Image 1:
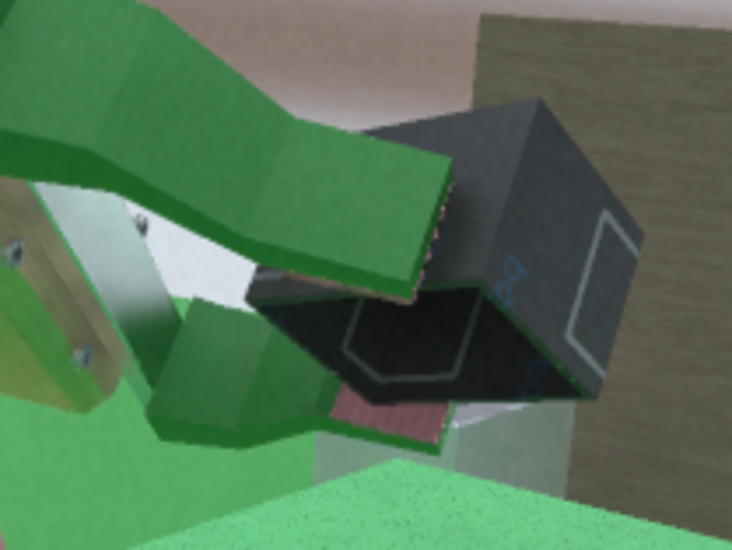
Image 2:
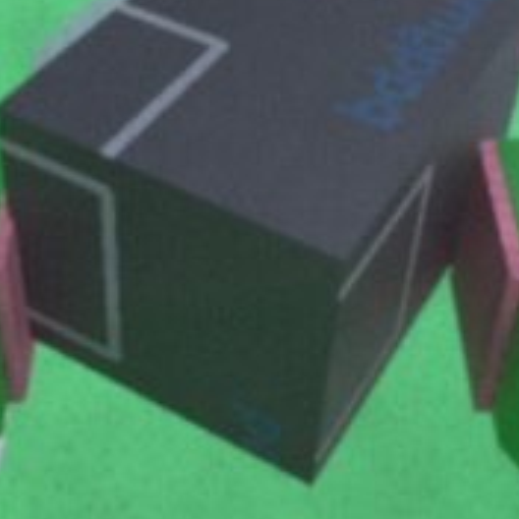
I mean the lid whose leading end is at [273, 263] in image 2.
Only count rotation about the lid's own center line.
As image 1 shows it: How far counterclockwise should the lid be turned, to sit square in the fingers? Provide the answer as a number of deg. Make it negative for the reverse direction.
-30.4
